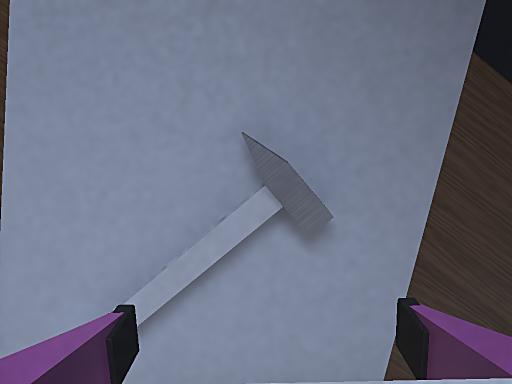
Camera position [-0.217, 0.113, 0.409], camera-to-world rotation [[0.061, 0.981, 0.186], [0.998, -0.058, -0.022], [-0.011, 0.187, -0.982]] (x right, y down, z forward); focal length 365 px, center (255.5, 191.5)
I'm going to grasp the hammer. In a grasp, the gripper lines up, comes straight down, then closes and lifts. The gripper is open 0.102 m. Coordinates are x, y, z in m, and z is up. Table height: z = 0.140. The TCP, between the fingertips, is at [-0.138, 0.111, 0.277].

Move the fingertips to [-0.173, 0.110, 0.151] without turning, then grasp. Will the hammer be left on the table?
No.

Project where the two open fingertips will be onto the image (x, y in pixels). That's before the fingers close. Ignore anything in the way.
[188, 187] and [330, 183]
